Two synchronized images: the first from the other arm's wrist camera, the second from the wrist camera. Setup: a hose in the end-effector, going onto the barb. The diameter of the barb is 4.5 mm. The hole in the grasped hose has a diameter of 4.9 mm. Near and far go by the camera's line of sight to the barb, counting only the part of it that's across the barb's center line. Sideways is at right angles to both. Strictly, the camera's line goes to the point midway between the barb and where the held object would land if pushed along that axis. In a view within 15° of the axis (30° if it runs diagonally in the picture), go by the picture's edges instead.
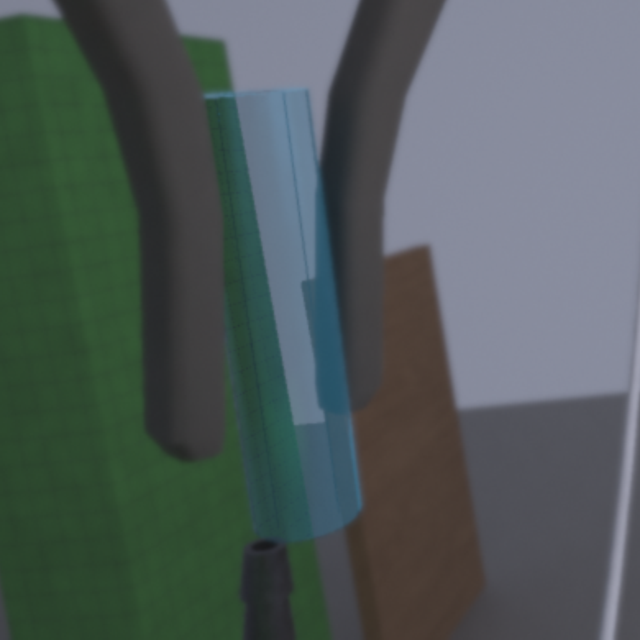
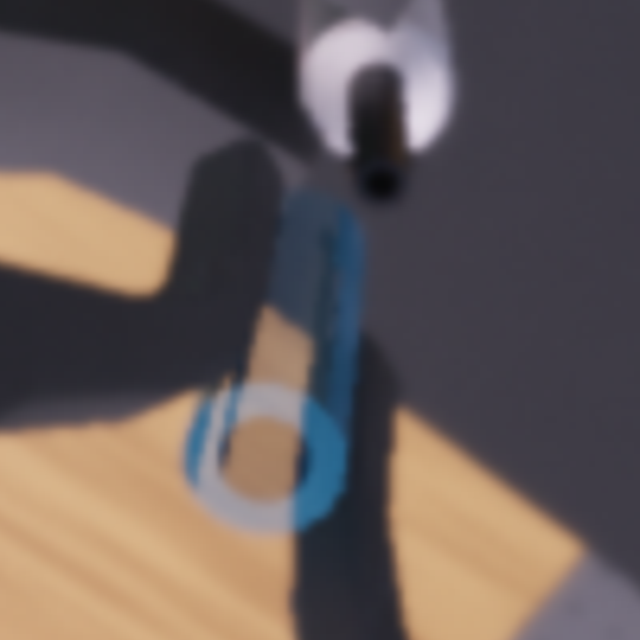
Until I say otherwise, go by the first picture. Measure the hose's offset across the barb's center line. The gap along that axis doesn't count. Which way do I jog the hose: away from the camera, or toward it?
away

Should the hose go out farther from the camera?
Yes

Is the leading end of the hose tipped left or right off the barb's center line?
right

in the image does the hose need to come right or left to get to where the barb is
left

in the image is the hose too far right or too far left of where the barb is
too far right

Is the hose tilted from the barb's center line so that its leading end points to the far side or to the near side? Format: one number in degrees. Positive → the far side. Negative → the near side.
3

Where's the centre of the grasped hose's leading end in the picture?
(308, 518)

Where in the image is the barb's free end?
(264, 545)

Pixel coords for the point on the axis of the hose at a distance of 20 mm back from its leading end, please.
(276, 284)

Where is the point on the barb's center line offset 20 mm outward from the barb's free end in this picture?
(253, 318)

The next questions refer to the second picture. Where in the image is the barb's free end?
(381, 184)

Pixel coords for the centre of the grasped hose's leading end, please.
(299, 250)

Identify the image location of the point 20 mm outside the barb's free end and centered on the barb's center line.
(389, 312)

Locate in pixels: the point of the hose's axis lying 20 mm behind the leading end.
(280, 359)

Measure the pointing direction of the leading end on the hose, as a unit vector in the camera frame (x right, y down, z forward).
[0.03, -0.23, 0.97]

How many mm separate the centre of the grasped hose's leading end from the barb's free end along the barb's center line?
3.9 mm

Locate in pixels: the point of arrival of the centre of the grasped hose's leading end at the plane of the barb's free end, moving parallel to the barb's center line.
(299, 226)

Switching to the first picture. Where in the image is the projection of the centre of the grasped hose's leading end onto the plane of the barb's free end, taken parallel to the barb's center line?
(310, 563)
